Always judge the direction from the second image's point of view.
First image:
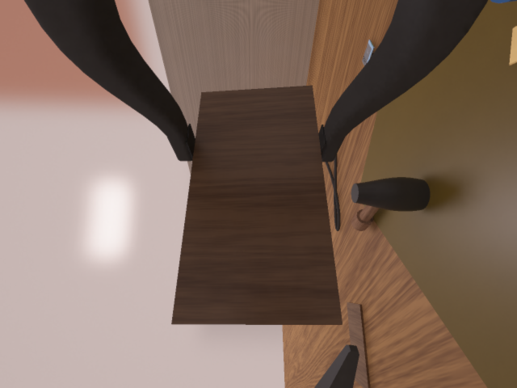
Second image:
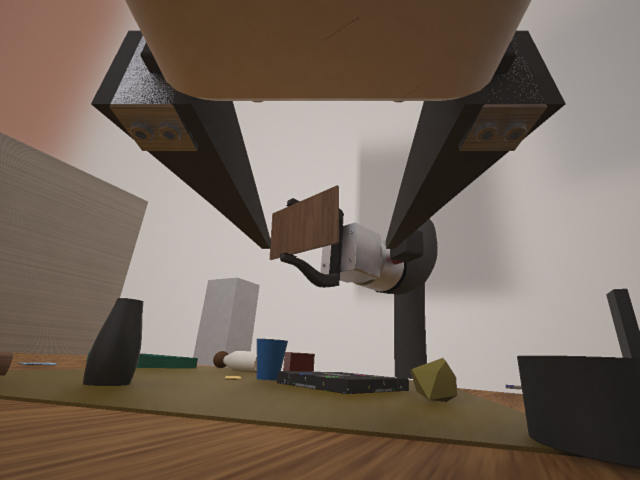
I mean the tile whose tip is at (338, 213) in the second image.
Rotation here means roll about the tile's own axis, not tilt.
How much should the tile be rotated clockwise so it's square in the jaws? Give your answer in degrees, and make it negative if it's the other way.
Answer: 5
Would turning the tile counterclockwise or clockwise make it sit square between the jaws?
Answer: clockwise
